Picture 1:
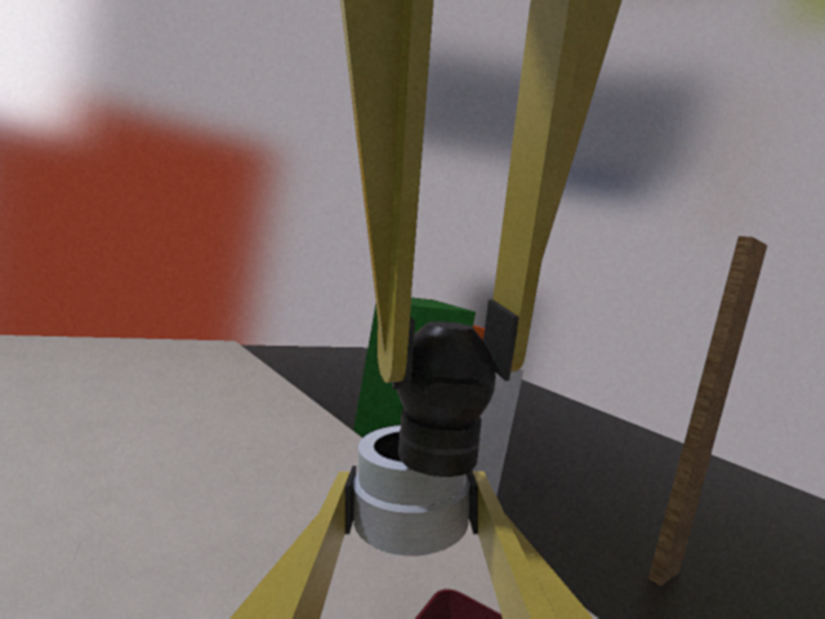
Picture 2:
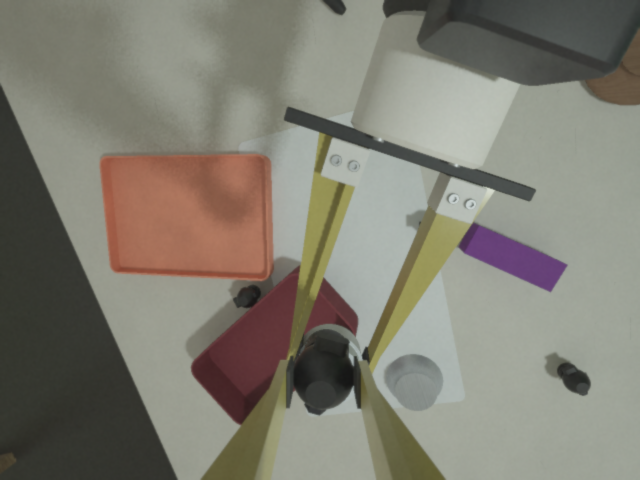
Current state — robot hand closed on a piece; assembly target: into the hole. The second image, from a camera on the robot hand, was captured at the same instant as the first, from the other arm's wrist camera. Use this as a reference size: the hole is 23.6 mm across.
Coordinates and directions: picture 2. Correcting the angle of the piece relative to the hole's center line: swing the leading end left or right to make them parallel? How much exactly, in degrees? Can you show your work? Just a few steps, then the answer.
Leading end at [327, 348]
30 mm back along its center line: [322, 384]
If it were straight, that would be at [327, 384]
The difference has a component of 5.7 px left
At about 2.44 px/mm, that's 5.7 / 2.44 = 2.3 mm
Its rear end leans asin(2.3 / 30) = 4° that way, so its leading end points right
Answer: left, 4°
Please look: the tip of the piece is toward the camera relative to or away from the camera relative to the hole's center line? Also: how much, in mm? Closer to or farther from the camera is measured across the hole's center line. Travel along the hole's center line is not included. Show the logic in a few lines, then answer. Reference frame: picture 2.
Picture 2: leading end at [327, 348], hole at [329, 377]
Picture 1: leading end at [437, 459], hole at [412, 445]
Let g be the gap along the axis, d the offset away from picture 2's camera, and s the offset to the right in picture 2
s ≈ -1.1 mm
In picture 2 it looks -13.2 mm out along the axis: 0.54 g + 0.84 d = -13.2
In picture 1 it looks -3.6 mm out along the axis: 0.92 g + 0.38 d - 0.13 s = -3.6
Solving: g = 3.3 mm, d = -17.8 mm
Answer: toward, 17.8 mm
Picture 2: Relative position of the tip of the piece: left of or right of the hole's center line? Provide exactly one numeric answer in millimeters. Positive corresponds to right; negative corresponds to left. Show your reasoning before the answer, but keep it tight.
Leading end at [327, 348], hole at [329, 377]
Gap along the axis ≈ 3.2 mm
Pushed straight in, it lands at [327, 345]
Its miss has a component of 2.1 px left
Scale that way ≈ 1.99 px/mm
Offset = 2.1 / 1.99 = 1.1 mm
Answer: -1.1
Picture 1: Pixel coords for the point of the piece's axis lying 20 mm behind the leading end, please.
[444, 387]
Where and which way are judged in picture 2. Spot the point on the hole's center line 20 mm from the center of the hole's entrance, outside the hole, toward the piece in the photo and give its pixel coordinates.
[330, 402]
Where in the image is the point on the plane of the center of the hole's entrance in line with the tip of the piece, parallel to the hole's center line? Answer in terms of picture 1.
[437, 470]
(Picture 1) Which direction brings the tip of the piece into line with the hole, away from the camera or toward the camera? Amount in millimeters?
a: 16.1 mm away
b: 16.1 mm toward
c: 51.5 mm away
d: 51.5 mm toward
a
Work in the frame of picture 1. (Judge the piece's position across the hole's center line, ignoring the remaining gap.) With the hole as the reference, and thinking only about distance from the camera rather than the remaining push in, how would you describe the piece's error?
Closer to the camera than the target
